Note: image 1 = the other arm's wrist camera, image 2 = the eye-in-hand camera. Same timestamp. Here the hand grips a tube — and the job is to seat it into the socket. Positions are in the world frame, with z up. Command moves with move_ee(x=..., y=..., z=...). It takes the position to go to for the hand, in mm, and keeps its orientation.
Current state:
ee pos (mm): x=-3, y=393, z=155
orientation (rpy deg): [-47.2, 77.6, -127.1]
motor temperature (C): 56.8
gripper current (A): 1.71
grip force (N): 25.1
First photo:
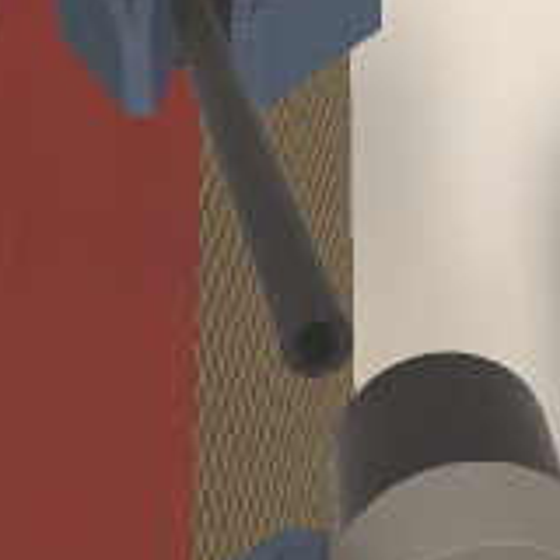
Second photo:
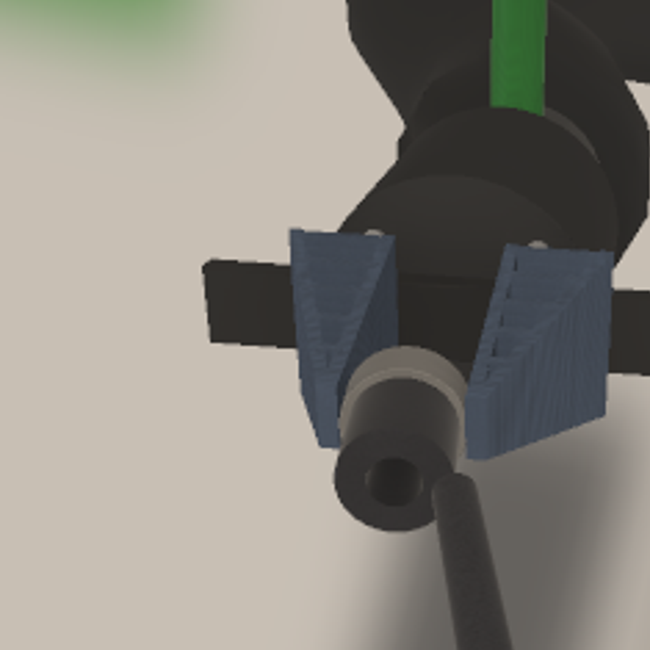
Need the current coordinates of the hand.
x=-3, y=393, z=155

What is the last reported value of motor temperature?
56.8 C
